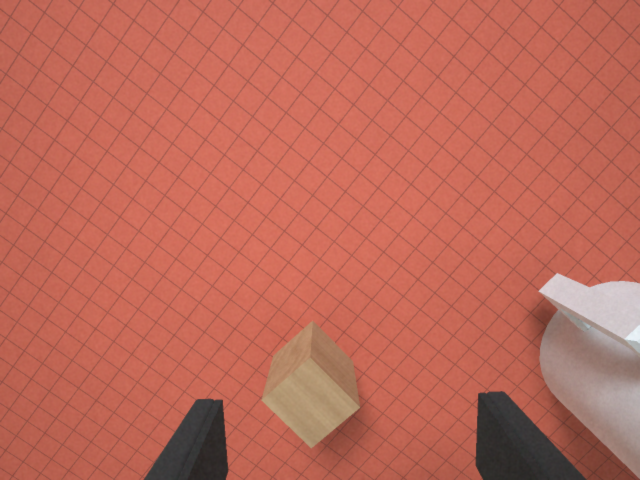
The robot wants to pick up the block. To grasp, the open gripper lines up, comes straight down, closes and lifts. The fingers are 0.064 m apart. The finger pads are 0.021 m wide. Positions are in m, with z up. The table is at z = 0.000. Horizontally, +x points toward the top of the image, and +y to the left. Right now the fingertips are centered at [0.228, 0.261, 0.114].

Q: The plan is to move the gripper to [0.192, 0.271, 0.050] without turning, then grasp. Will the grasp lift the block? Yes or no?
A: No

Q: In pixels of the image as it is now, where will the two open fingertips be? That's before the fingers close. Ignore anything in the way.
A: [240, 413] and [389, 410]

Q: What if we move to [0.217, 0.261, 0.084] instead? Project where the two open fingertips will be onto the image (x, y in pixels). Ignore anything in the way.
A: [248, 407] and [439, 402]

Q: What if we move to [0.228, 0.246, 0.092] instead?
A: [289, 389] and [496, 384]
